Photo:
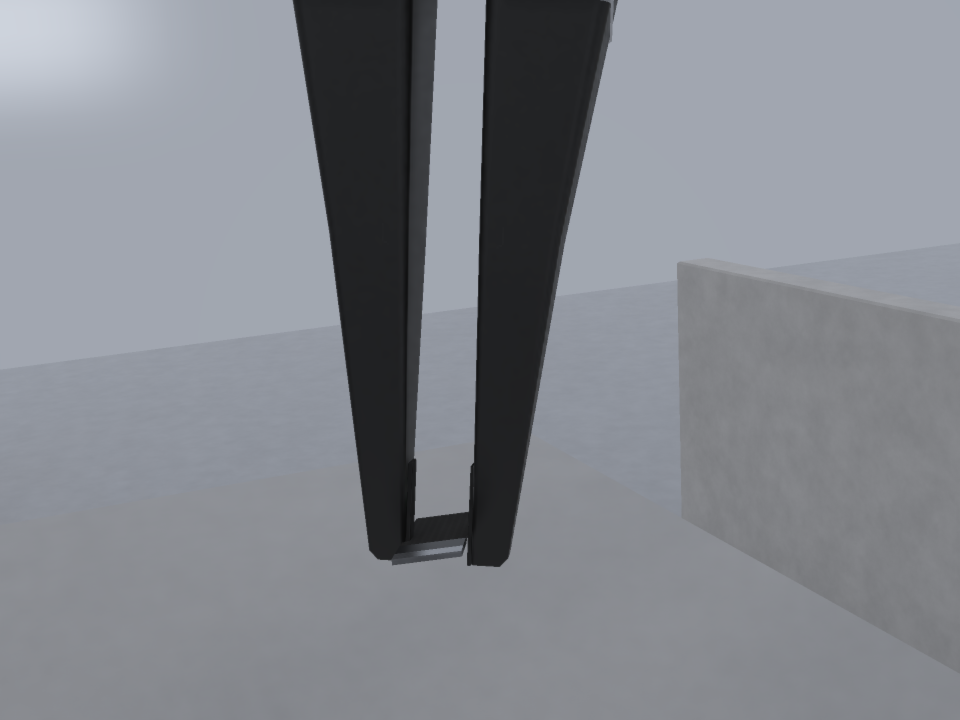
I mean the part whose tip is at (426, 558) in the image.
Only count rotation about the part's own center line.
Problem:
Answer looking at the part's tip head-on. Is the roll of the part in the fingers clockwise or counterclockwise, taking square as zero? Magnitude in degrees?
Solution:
Counterclockwise, 10.3°
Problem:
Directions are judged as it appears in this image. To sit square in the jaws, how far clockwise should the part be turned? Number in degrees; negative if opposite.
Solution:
+10.3
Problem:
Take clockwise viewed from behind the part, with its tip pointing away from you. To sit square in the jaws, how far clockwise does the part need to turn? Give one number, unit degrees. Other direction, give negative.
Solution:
-10.3
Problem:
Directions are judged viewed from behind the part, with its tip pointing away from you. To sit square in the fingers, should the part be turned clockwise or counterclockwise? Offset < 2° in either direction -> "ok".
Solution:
Counterclockwise
